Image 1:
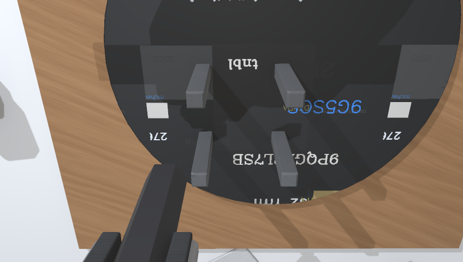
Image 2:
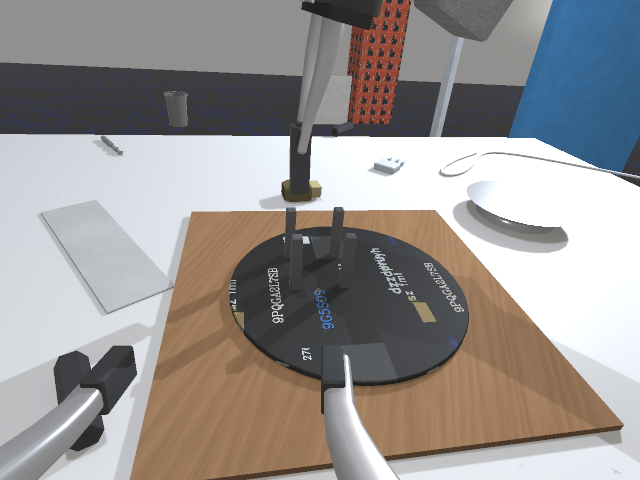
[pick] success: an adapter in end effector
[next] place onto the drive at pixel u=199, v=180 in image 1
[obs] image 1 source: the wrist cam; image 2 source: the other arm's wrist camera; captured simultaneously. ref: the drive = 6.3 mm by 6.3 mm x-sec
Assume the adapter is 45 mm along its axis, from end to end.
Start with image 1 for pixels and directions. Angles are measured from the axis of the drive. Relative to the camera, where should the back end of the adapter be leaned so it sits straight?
Toward the camera
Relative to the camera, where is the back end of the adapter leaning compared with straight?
Away from the camera
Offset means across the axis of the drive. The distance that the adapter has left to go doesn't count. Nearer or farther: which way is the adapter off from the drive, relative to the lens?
Nearer
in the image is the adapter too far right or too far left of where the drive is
too far left
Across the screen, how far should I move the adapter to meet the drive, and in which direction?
11.8 mm to the right
